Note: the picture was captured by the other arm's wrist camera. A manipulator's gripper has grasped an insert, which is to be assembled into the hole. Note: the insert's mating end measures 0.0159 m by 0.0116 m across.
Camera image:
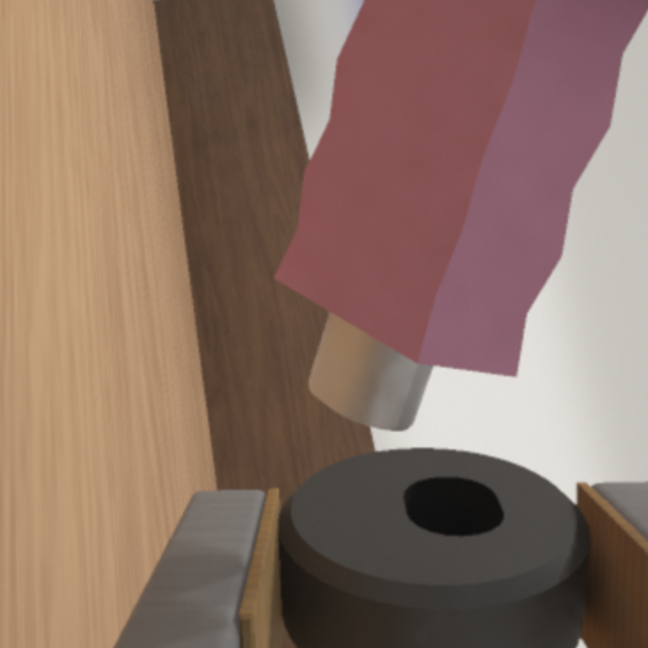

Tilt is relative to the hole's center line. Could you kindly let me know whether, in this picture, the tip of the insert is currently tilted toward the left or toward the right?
The tip is tilted toward the left.
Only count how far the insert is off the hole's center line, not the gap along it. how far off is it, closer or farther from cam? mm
closer, 10 mm
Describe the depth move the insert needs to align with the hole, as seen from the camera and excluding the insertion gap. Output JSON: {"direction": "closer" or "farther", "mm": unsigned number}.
{"direction": "farther", "mm": 10}
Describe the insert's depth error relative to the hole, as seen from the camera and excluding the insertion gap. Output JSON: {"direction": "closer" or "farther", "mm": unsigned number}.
{"direction": "closer", "mm": 10}
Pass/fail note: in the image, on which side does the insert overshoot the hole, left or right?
Left
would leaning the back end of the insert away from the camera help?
no
